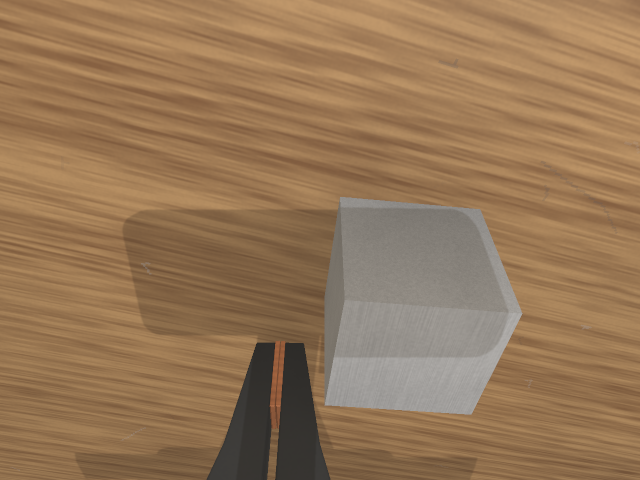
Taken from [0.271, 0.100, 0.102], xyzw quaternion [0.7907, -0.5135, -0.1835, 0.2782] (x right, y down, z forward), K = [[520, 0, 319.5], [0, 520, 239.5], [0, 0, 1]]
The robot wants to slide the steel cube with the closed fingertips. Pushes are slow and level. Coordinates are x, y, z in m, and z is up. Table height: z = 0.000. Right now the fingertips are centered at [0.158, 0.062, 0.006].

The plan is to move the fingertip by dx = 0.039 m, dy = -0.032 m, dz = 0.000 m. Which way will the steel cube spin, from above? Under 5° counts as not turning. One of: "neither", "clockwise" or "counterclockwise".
counterclockwise
